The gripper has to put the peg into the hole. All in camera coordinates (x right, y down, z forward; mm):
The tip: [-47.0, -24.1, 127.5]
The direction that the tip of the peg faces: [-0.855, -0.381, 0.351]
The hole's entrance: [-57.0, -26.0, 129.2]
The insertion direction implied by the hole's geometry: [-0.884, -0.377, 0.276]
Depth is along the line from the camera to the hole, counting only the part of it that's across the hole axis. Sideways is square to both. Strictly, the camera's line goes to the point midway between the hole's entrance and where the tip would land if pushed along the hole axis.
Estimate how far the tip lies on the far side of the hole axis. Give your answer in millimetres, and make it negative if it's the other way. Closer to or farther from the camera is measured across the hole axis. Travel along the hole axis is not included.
1
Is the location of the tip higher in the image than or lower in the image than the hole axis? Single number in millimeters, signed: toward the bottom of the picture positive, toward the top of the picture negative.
-2
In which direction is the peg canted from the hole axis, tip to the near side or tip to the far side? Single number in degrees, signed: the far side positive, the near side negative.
4.5
